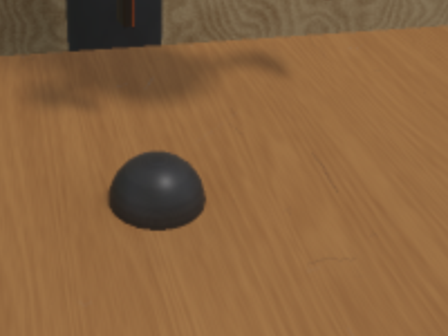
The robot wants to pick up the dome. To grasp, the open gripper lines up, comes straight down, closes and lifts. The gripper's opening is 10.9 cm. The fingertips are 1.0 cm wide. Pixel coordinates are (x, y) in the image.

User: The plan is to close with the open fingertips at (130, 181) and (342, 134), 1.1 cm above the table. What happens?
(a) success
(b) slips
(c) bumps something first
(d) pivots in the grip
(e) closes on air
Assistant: c
